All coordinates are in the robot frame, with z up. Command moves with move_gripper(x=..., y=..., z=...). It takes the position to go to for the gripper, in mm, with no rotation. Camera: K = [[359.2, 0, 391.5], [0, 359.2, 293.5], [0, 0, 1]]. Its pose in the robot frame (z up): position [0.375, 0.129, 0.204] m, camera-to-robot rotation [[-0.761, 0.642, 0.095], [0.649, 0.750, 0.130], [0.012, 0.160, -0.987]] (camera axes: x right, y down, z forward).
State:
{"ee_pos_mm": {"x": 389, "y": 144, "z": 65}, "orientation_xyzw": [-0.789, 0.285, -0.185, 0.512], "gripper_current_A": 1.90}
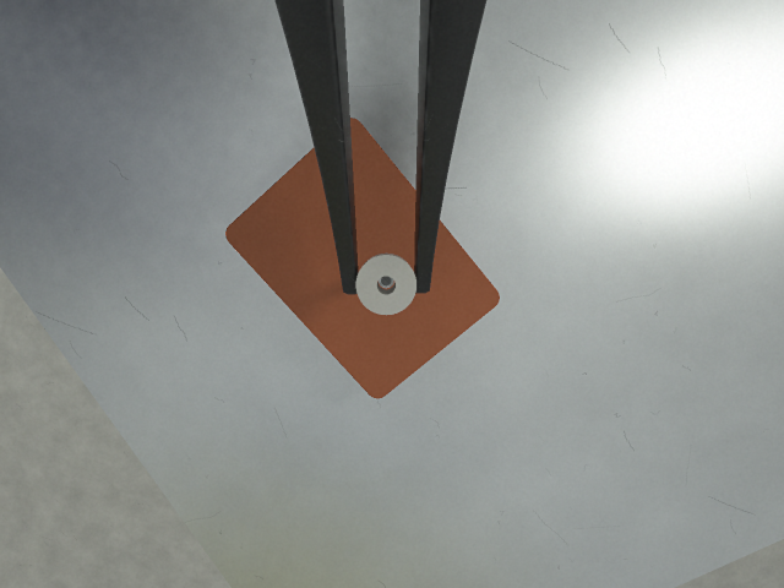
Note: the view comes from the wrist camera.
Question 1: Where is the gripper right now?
{"x": 389, "y": 144, "z": 65}
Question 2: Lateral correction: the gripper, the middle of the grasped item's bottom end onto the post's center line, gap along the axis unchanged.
move_gripper(x=389, y=144, z=65)
